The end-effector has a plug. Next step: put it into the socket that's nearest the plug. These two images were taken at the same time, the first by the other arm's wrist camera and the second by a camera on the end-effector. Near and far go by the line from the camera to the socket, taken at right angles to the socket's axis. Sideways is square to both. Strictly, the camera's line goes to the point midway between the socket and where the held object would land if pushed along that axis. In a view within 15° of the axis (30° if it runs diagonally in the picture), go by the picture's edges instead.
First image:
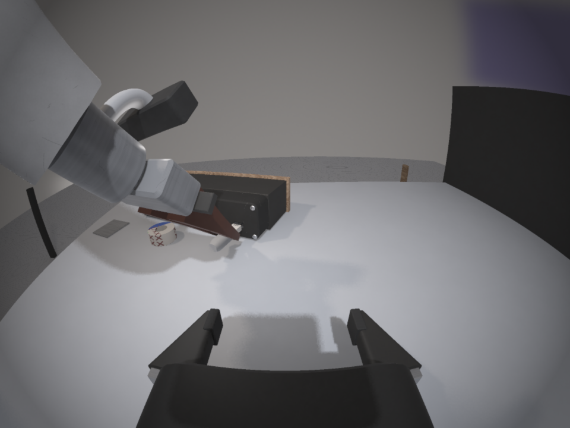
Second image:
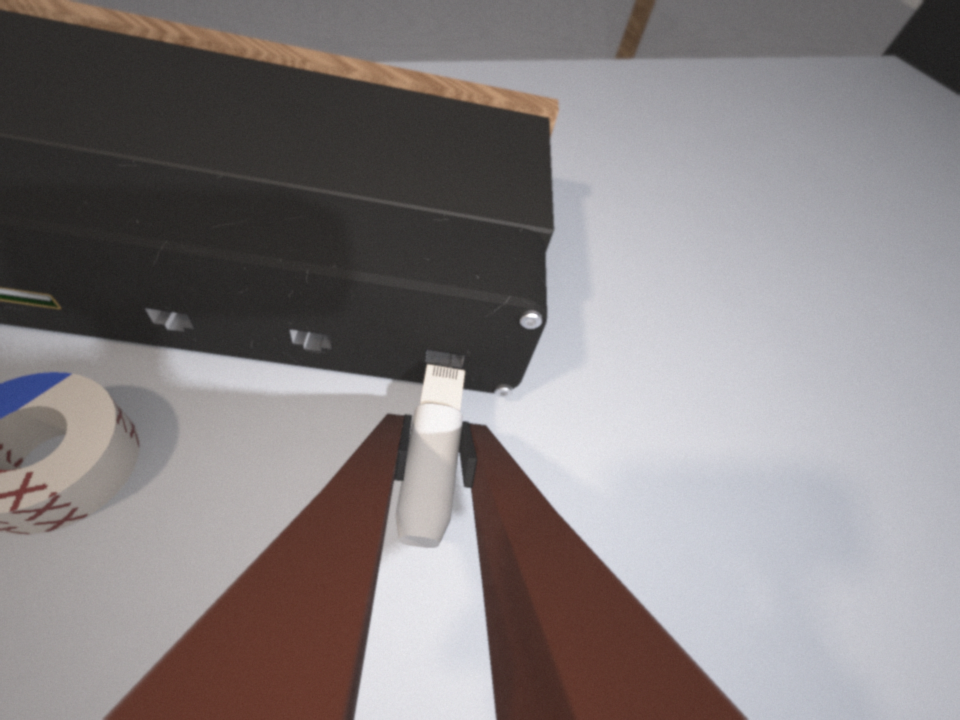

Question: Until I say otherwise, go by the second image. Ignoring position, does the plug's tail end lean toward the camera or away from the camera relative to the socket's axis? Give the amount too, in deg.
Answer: 0°
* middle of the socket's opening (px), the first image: (238, 224)
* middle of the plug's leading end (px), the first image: (237, 226)
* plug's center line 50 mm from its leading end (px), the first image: (213, 247)
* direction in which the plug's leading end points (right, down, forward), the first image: [0.36, -0.40, 0.85]
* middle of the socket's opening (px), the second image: (444, 359)
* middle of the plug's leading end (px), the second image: (444, 372)
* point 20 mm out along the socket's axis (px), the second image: (437, 413)
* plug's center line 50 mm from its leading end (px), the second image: (420, 535)
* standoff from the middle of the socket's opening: 5 mm
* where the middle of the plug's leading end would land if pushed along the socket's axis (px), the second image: (446, 359)
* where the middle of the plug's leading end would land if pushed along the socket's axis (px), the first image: (239, 225)
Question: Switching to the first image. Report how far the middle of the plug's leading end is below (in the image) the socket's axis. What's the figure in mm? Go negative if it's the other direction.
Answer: 1
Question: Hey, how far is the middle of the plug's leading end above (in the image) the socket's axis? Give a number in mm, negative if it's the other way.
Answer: -1
